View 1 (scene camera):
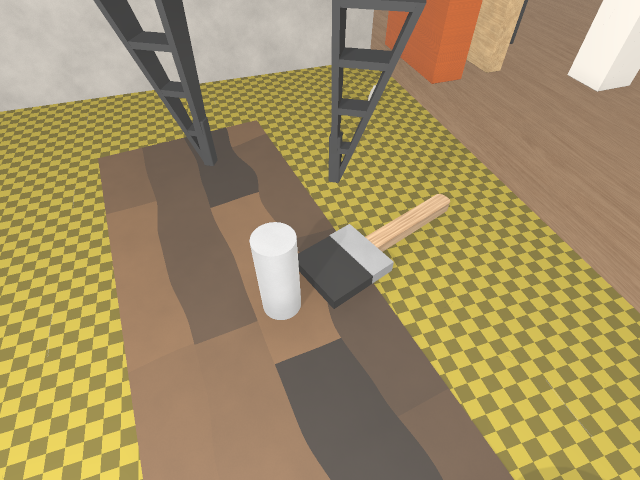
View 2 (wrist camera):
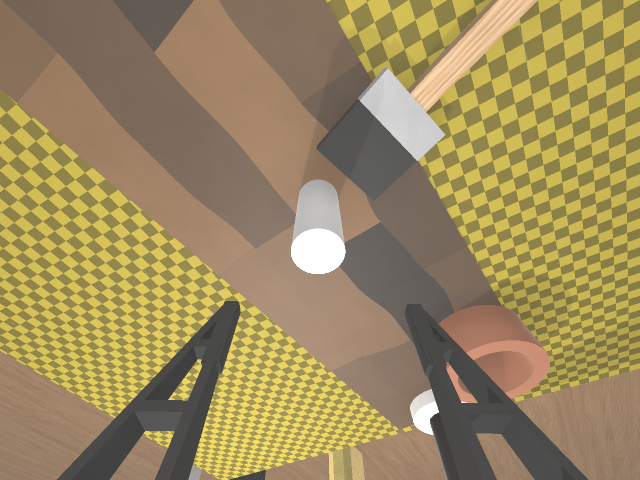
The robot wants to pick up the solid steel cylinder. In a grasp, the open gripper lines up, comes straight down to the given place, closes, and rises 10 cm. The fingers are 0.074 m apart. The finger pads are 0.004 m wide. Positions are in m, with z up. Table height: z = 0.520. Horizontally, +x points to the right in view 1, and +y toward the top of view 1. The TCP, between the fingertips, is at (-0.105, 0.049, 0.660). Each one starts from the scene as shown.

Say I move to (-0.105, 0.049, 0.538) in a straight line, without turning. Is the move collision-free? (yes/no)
yes

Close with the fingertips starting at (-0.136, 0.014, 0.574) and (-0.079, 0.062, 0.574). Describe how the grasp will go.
It's held firmly, and lifts cleanly.

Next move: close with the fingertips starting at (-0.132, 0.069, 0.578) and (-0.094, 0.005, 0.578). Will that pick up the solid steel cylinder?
Yes

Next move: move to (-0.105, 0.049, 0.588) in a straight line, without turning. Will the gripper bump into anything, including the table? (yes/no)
no

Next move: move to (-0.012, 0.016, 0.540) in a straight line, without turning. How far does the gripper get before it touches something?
About 0.072 m

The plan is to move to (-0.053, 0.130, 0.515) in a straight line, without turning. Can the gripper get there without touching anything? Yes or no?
No

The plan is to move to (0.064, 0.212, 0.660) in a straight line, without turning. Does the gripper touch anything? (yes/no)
no
